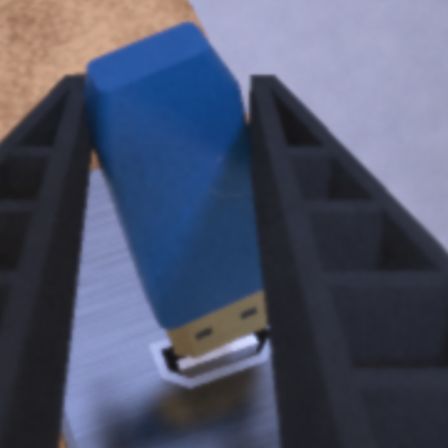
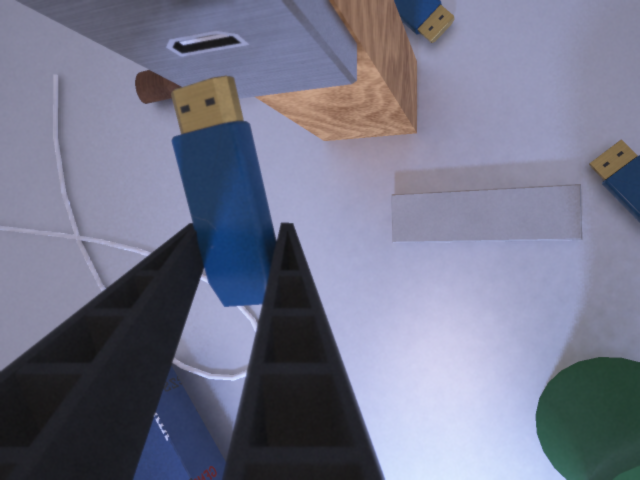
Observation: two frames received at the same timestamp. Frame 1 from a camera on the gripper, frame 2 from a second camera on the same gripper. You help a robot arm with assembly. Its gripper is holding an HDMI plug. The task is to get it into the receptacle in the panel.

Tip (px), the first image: (225, 330)
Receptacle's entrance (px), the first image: (218, 349)
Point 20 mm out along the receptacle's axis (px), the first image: (223, 279)
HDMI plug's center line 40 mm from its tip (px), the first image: (161, 103)
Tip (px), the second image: (198, 84)
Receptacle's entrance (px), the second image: (203, 43)
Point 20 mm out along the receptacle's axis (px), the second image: (203, 140)
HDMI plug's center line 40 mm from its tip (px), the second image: (244, 272)
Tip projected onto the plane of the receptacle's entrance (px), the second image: (199, 39)
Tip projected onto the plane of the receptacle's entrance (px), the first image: (222, 359)

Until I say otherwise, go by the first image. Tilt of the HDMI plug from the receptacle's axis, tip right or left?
Right

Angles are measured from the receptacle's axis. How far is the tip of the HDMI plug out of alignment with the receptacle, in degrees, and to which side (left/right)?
13 degrees, right

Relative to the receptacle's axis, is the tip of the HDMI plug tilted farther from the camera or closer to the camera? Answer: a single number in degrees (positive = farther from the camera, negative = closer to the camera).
-10

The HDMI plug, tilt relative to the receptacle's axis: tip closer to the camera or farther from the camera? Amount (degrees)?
Closer, 10 degrees

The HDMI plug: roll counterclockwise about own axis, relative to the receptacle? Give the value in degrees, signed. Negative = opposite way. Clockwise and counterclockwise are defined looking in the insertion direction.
+2

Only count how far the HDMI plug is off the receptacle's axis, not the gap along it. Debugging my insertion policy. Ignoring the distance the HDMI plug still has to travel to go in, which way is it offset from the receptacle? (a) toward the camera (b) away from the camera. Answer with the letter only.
a

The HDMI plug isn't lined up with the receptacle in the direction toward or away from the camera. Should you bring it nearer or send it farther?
Farther

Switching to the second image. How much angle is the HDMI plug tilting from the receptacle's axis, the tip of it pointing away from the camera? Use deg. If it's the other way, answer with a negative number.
-8

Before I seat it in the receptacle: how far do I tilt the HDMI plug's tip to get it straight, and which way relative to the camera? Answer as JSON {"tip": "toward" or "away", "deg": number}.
{"tip": "away", "deg": 8}
